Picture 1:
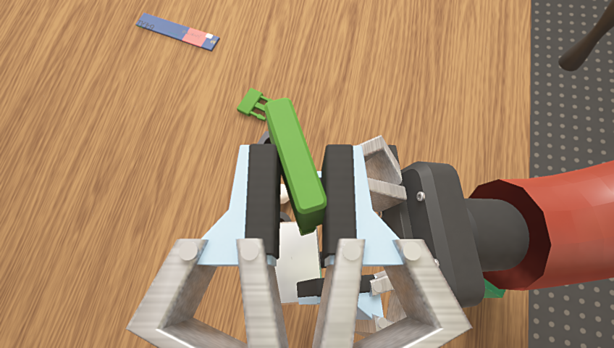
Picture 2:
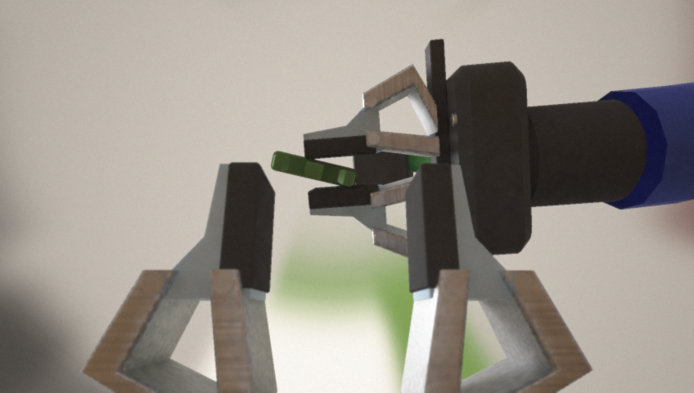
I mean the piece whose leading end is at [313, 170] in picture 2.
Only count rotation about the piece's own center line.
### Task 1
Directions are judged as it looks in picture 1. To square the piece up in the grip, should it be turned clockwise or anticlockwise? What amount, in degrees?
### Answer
clockwise, 18 degrees
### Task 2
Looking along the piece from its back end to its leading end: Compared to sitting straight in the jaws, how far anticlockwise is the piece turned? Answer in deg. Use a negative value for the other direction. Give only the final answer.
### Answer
18
